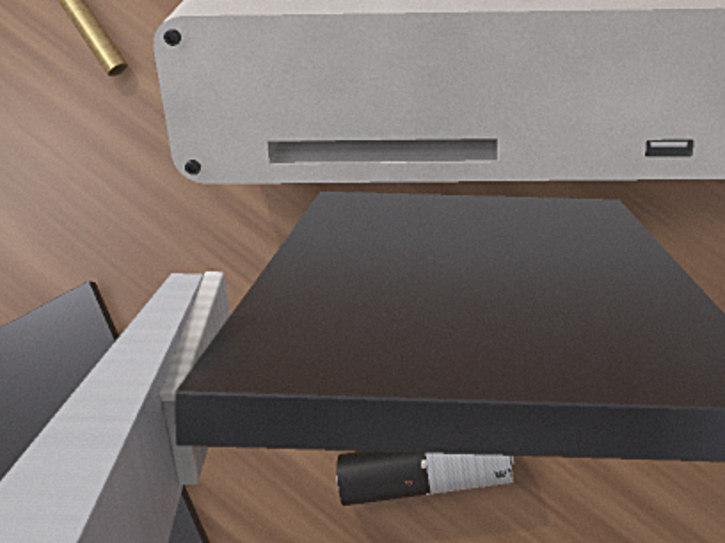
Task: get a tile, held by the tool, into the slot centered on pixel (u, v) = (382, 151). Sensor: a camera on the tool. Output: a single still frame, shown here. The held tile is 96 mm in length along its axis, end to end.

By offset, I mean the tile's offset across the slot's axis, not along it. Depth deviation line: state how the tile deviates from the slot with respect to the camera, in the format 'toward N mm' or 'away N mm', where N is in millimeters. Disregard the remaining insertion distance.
toward 18 mm
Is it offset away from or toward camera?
Toward
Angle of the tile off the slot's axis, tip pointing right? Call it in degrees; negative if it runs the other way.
1
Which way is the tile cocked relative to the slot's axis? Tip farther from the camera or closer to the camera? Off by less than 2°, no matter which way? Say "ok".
Farther
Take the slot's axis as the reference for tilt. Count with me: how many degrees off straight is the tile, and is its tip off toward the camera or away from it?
18 degrees, away from the camera.
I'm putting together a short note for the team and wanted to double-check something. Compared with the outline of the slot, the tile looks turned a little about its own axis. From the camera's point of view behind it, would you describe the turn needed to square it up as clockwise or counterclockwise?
Counterclockwise
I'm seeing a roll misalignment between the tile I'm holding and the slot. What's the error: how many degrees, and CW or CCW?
2° CW
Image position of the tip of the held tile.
(469, 208)
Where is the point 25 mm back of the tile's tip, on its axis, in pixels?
(472, 239)
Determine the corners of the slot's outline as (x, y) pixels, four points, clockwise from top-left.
(267, 141), (497, 139), (497, 161), (270, 163)
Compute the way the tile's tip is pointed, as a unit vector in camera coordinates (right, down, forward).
[0.01, -0.12, 0.99]
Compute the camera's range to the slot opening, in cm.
23.8 cm
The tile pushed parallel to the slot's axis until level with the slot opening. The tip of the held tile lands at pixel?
(465, 97)
